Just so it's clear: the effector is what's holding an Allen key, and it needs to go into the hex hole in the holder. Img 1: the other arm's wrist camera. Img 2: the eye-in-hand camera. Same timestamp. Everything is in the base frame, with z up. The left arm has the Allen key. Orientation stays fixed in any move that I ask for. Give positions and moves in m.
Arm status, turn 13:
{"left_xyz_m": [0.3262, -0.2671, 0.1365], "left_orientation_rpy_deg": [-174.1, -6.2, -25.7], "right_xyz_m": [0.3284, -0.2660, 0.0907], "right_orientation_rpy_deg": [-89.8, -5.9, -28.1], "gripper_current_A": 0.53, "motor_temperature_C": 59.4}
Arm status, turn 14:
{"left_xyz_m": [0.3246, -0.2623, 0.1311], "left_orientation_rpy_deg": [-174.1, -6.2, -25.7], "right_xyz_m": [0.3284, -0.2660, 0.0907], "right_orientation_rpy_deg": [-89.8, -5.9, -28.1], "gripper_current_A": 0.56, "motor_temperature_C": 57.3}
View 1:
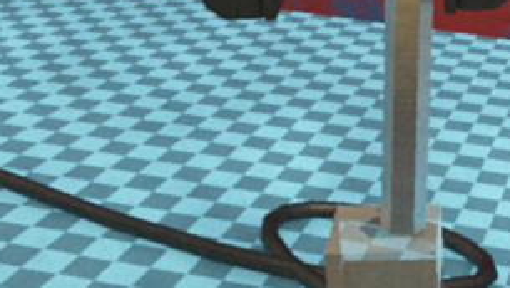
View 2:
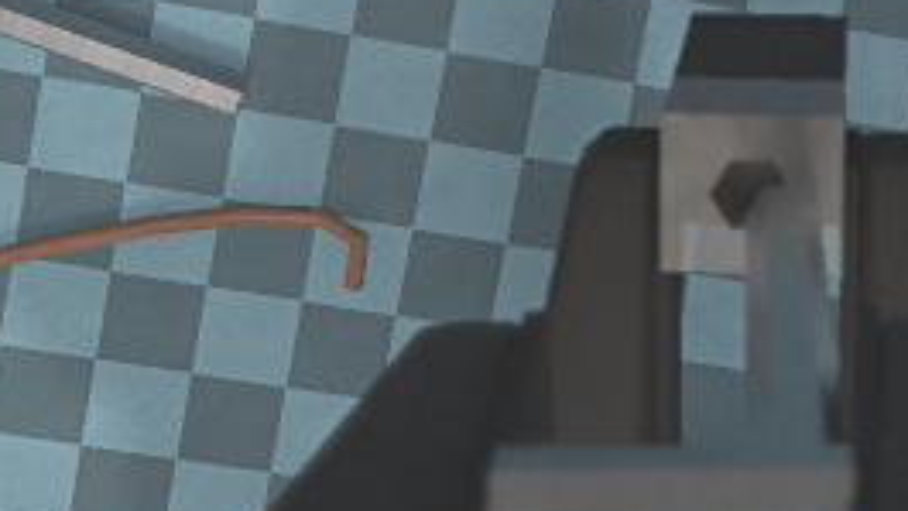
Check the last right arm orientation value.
[-89.8, -5.9, -28.1]
